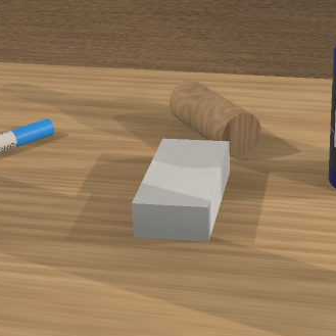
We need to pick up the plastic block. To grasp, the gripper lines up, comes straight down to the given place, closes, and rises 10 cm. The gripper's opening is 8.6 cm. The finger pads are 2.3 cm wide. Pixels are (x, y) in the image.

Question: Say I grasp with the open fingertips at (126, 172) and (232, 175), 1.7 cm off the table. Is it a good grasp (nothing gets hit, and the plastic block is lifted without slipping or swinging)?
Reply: Yes.
